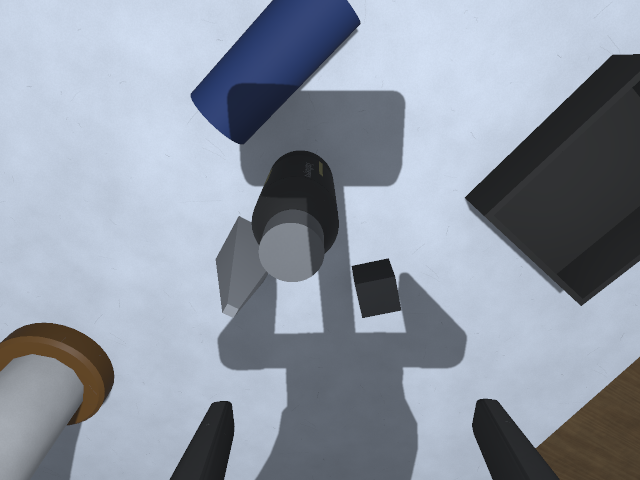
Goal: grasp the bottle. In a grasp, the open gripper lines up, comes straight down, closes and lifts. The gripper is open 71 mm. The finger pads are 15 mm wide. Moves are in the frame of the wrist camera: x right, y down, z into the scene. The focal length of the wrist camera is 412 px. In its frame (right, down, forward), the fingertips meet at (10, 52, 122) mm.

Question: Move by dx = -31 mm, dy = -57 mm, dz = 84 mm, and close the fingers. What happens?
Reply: It's held firmly, and lifts cleanly.

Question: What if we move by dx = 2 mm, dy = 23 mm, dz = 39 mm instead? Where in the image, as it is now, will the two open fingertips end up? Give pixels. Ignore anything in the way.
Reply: (259, 433) and (441, 431)

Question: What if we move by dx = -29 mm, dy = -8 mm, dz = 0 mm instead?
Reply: (134, 389) and (375, 387)

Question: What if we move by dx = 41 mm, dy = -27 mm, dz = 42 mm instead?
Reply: (358, 301) and (537, 300)

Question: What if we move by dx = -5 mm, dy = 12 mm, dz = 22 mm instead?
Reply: (232, 422) and (435, 420)
